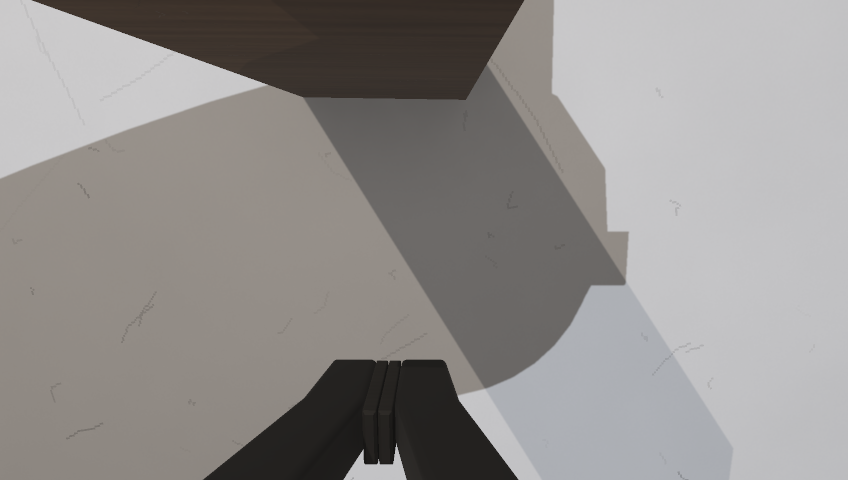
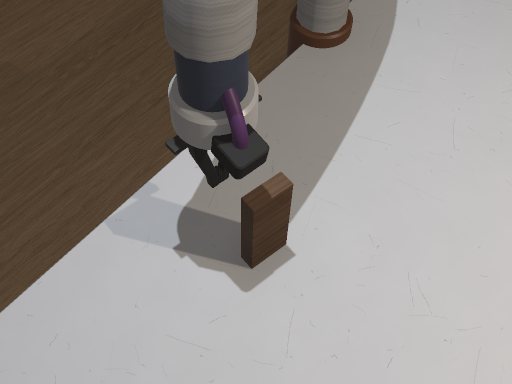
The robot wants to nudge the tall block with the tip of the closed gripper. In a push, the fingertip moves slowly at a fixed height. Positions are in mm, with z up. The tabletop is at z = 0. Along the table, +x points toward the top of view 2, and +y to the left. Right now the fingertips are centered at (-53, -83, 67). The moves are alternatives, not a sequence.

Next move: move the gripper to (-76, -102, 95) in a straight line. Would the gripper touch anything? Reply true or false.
false

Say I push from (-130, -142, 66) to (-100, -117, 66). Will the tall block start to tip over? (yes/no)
yes
